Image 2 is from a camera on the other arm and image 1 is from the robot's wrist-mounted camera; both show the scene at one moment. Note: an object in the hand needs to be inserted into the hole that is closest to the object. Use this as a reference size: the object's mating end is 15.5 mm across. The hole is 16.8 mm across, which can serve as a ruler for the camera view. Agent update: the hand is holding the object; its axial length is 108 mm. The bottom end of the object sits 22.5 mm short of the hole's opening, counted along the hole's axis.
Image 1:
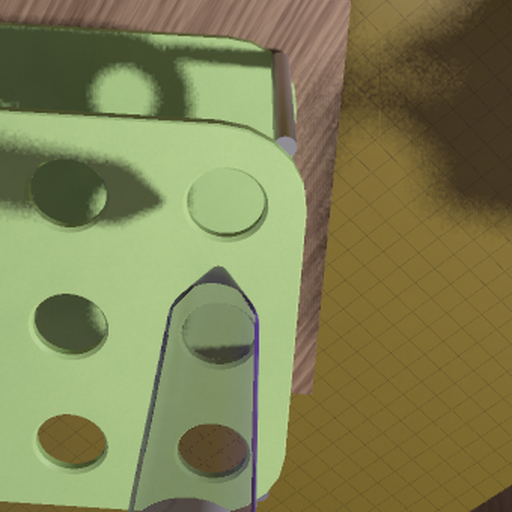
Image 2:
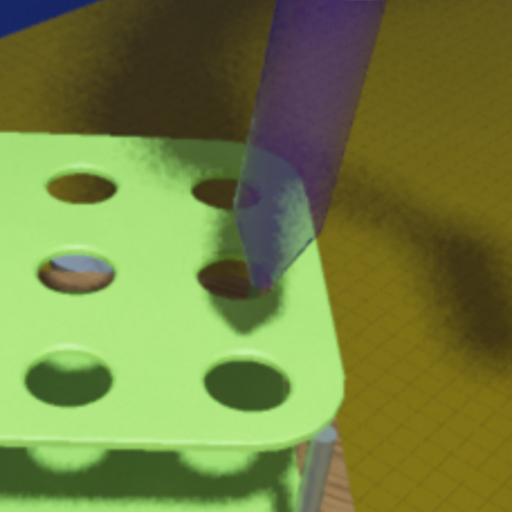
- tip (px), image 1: (218, 275)
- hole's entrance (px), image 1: (225, 205)
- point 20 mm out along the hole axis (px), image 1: (220, 267)
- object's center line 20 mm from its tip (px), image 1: (210, 350)
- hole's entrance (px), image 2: (247, 379)
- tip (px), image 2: (261, 283)
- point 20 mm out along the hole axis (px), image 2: (259, 295)
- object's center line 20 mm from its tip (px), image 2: (286, 183)
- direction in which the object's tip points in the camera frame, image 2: [-0.14, 0.72, 0.68]
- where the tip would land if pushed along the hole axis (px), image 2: (248, 378)
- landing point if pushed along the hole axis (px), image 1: (224, 204)

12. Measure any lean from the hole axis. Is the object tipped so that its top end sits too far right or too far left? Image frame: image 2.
right

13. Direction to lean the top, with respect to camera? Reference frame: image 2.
Toward the camera.

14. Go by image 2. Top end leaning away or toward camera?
away

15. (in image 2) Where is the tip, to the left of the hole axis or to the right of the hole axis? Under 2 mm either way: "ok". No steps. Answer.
ok

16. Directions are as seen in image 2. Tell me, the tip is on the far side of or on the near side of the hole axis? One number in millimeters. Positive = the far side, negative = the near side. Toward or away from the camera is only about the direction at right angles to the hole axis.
0.3
